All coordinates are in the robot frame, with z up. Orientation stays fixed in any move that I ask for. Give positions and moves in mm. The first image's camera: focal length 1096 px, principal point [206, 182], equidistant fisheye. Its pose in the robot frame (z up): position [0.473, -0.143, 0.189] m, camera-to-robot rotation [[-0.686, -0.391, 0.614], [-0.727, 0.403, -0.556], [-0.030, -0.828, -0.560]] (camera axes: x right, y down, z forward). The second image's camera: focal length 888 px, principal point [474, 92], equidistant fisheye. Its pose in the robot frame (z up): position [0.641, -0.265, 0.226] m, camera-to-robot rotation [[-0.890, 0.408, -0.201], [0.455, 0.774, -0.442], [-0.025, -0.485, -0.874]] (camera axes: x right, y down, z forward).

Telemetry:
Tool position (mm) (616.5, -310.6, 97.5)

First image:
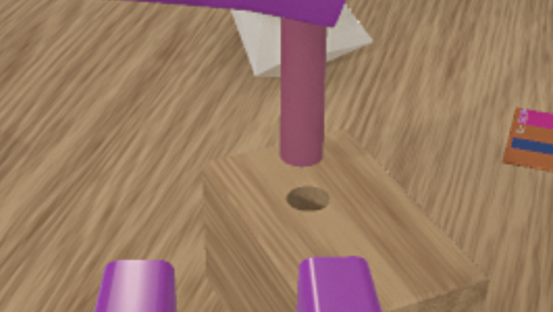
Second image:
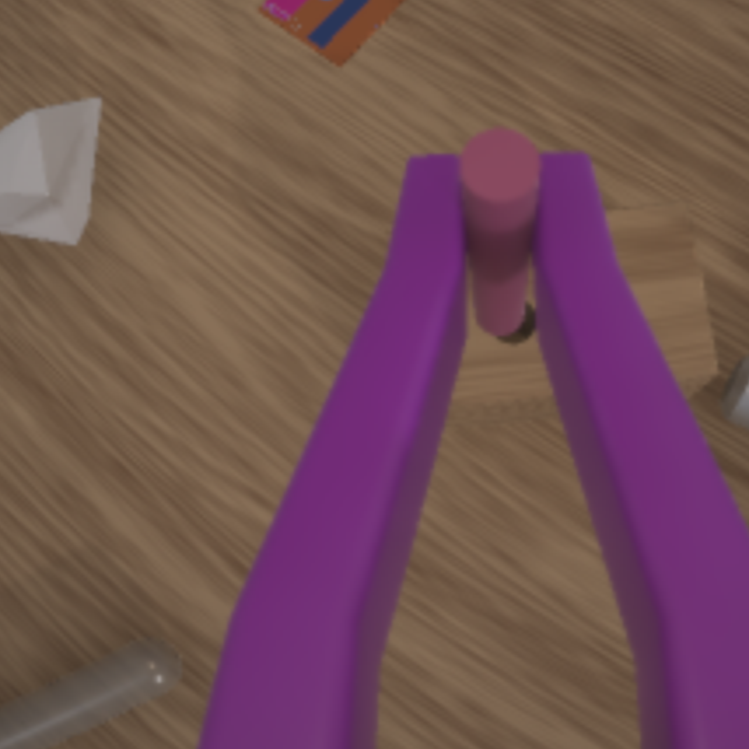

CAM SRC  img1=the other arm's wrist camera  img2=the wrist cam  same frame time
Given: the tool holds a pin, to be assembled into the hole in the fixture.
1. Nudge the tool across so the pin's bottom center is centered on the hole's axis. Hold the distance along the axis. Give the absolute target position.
(613.5, -310.0, 97.5)
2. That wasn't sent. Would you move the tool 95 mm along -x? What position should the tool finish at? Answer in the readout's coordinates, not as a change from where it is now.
(521.5, -310.6, 97.5)
